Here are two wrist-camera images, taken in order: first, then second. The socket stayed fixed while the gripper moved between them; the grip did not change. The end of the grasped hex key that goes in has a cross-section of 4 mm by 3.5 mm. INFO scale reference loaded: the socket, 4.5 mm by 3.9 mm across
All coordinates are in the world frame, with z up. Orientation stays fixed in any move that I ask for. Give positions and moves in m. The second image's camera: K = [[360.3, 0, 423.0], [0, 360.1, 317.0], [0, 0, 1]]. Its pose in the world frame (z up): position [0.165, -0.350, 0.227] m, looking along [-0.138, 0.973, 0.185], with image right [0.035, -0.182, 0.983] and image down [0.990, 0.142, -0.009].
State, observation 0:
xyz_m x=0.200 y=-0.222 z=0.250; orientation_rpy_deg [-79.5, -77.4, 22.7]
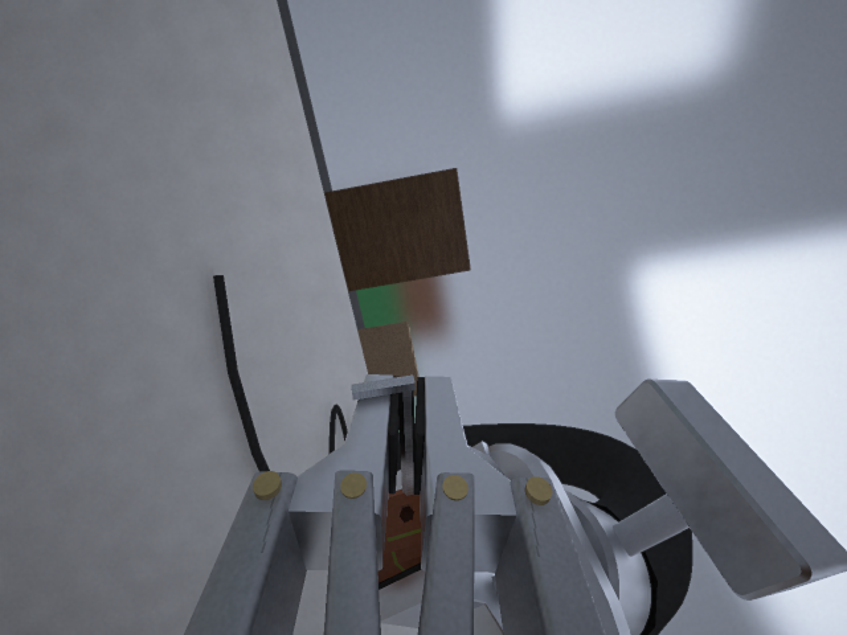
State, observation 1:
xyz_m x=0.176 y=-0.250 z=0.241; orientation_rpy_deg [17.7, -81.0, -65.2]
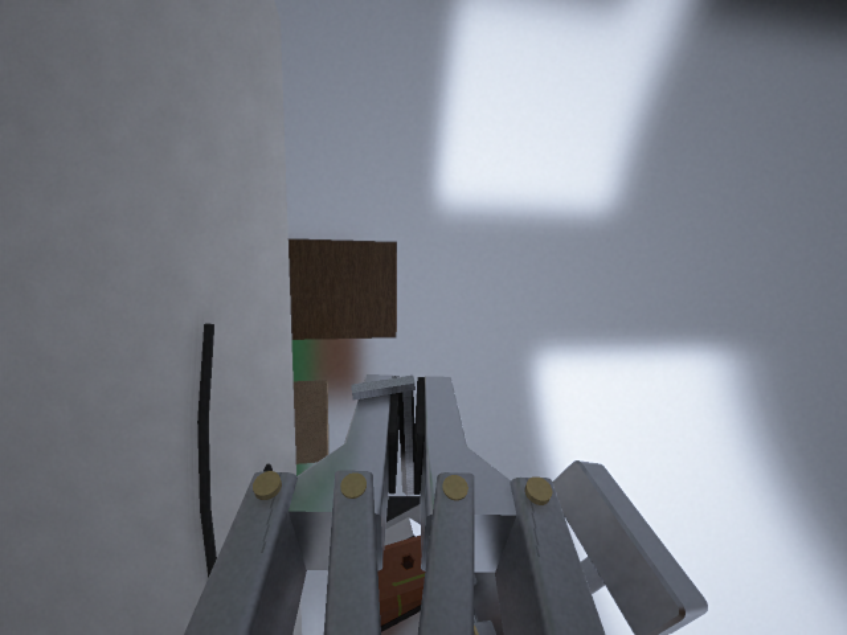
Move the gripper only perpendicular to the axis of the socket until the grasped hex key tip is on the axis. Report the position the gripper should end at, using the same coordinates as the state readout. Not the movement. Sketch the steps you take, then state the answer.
Now at x=0.176 y=-0.250 z=0.241
Move by x=0.001 y=-0.002 z=0.000
x: 0.176 + 0.001 = 0.177
y: -0.250 - 0.002 = -0.252
z: 0.241 + 0.000 = 0.241
Final answer: x=0.177 y=-0.252 z=0.241
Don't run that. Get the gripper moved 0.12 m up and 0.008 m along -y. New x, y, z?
x=0.176 y=-0.258 z=0.361
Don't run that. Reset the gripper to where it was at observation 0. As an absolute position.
x=0.200 y=-0.222 z=0.250
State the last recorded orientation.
[17.7, -81.0, -65.2]
